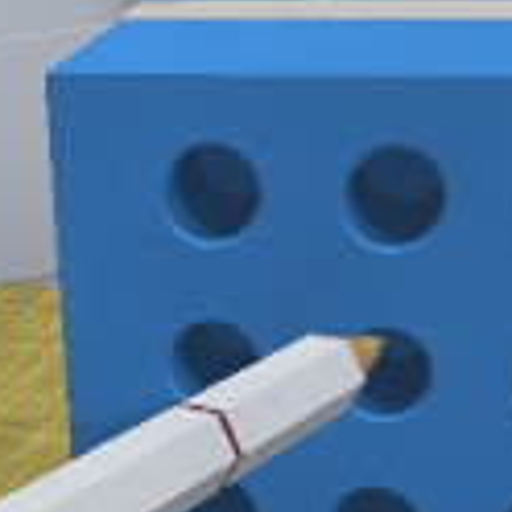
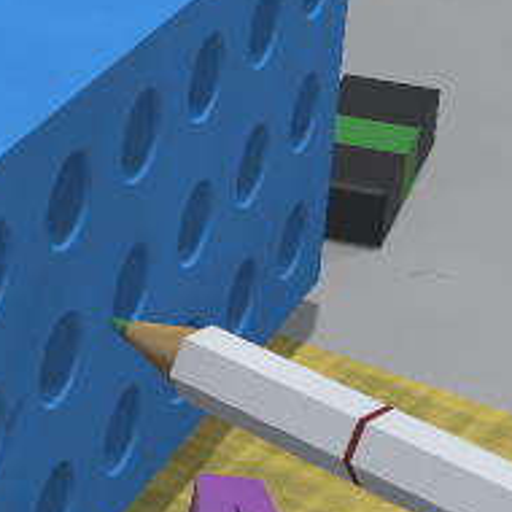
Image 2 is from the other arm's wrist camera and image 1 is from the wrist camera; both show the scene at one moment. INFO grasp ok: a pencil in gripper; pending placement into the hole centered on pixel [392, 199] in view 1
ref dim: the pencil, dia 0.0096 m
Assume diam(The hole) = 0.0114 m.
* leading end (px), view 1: (383, 341)
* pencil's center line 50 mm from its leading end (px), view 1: (148, 477)
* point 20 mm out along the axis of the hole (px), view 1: (376, 249)
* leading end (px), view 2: (113, 322)
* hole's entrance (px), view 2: (69, 200)
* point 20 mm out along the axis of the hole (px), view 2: (224, 238)
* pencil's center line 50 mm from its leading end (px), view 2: (439, 477)
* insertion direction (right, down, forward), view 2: [-0.89, -0.23, 0.39]
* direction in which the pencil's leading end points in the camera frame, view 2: [-0.67, -0.31, 0.67]
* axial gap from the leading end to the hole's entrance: 6.5 mm
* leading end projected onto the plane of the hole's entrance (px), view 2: (65, 309)
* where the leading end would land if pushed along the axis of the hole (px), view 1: (388, 322)
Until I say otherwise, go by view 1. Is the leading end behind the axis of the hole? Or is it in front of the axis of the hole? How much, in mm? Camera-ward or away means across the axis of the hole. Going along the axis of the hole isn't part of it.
behind, 14.6 mm
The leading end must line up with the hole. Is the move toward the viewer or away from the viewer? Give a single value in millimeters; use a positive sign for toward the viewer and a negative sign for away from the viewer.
14.6
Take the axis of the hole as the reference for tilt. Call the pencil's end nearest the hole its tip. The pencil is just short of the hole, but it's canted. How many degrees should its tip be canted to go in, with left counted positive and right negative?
+21°
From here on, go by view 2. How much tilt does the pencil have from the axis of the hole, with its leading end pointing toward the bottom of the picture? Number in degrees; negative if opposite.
-8
